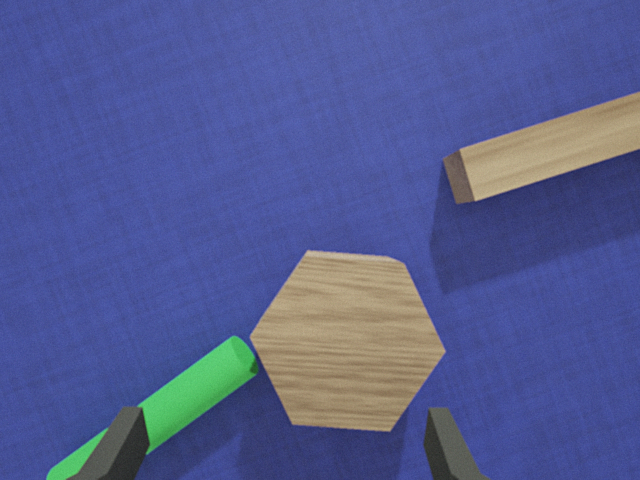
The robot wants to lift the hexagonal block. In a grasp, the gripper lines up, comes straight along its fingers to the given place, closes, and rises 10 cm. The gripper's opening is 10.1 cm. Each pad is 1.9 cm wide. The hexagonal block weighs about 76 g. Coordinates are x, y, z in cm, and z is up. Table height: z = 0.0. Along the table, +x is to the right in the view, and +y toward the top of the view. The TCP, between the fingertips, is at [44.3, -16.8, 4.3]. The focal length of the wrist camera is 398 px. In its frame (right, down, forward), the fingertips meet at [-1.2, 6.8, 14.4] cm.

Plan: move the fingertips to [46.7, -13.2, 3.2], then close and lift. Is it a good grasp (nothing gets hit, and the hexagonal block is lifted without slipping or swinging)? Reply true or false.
true

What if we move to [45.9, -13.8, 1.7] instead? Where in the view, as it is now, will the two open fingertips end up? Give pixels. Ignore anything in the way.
[210, 326] and [447, 327]

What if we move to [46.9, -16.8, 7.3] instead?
[194, 478] and [544, 478]

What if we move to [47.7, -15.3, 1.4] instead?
[252, 359] and [485, 360]
